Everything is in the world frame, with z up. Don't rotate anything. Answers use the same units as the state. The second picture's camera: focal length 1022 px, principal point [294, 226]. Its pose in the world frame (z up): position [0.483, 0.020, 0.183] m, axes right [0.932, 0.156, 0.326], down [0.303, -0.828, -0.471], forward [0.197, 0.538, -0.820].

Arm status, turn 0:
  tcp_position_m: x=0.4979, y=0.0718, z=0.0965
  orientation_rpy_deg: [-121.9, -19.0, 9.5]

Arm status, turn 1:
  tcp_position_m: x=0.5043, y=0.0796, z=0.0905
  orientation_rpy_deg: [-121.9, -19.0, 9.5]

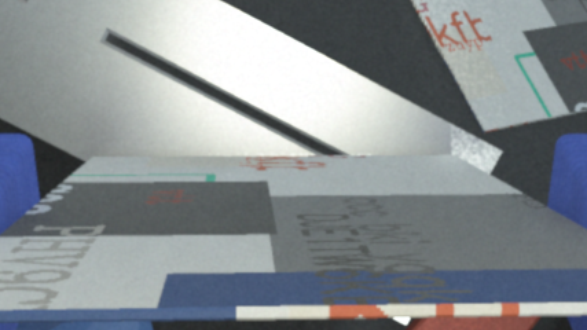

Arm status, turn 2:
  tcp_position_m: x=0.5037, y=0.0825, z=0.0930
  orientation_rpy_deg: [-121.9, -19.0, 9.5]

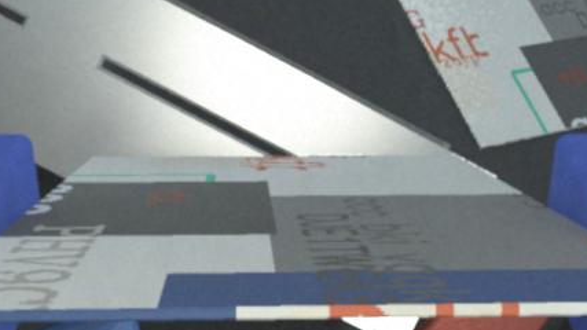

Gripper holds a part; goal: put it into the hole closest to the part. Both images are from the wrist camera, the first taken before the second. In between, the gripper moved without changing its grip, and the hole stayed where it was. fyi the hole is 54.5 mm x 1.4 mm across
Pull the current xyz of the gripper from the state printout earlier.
x=0.5037, y=0.0825, z=0.0930

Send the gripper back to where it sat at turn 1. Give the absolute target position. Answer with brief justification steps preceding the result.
Now at x=0.5037, y=0.0825, z=0.0930
Move by x=0.0006, y=-0.0029, z=-0.0025
x: 0.5037 + 0.0006 = 0.5043
y: 0.0825 - 0.0029 = 0.0796
z: 0.0930 - 0.0025 = 0.0905
So: x=0.5043, y=0.0796, z=0.0905

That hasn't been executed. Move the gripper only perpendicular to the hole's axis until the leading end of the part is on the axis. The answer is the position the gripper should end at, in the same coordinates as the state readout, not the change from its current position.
x=0.5017, y=0.0833, z=0.0934

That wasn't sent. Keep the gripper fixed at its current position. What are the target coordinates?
x=0.5037, y=0.0825, z=0.0930
